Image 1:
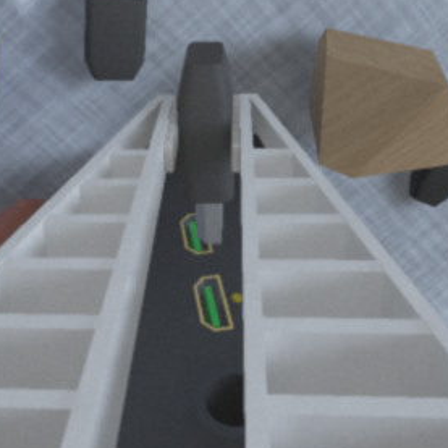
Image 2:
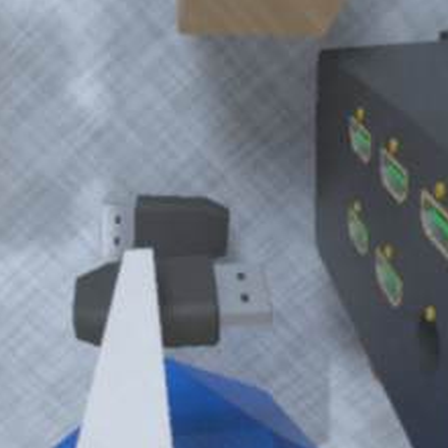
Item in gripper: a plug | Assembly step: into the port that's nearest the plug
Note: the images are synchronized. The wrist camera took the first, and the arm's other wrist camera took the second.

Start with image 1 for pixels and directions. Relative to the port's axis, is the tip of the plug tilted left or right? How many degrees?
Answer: 0.0°
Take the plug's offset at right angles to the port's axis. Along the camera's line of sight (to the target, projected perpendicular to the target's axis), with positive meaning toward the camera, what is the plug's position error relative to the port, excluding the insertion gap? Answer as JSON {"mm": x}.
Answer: {"mm": 3.1}
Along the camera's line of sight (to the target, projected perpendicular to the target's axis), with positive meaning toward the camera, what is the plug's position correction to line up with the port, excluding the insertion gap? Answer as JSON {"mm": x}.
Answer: {"mm": -3.1}
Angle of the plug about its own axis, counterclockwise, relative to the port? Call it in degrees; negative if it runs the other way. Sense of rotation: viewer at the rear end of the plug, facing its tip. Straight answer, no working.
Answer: -11.8
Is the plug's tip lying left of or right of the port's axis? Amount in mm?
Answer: 0.3 mm right
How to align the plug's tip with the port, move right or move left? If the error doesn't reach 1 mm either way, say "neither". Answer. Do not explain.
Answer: neither
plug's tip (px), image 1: [210, 220]
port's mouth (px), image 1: [211, 302]
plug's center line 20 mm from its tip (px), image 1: [206, 124]
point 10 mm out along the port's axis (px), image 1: [210, 261]
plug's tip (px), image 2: [267, 295]
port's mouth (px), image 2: [387, 279]
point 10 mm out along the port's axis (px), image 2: [330, 283]
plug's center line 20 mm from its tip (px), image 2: [153, 302]
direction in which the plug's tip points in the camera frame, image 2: [1.00, -0.06, -0.05]
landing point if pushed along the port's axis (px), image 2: [392, 288]
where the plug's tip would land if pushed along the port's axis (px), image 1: [213, 313]
